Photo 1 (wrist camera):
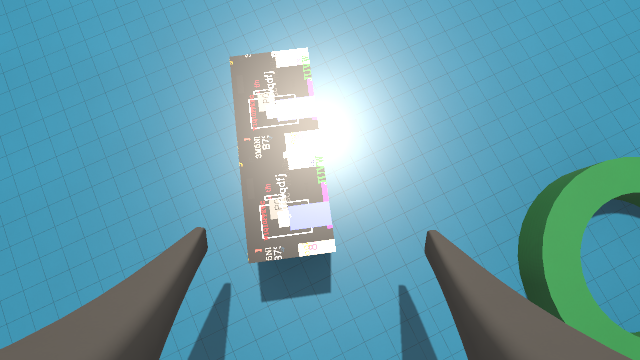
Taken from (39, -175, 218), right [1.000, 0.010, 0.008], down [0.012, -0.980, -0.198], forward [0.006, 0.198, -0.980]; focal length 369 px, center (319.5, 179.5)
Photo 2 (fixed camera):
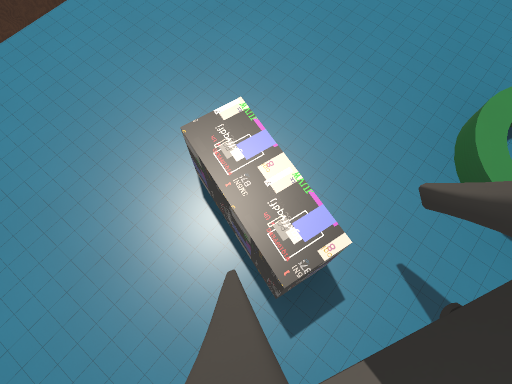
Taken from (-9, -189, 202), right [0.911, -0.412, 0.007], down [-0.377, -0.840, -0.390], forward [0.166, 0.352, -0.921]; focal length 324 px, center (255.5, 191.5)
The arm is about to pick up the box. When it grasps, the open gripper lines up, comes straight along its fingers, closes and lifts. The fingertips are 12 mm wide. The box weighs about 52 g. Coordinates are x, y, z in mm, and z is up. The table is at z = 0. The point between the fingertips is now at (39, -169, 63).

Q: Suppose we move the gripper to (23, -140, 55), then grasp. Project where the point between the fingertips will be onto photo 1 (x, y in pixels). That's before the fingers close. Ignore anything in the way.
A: (282, 176)

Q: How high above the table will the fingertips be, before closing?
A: 55 mm

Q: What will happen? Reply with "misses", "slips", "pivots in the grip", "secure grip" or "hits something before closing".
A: secure grip

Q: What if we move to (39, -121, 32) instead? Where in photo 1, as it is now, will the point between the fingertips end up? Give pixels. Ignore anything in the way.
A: (317, 150)

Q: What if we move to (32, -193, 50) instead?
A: (300, 295)

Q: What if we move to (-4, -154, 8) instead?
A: (241, 215)

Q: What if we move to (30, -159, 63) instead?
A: (295, 216)
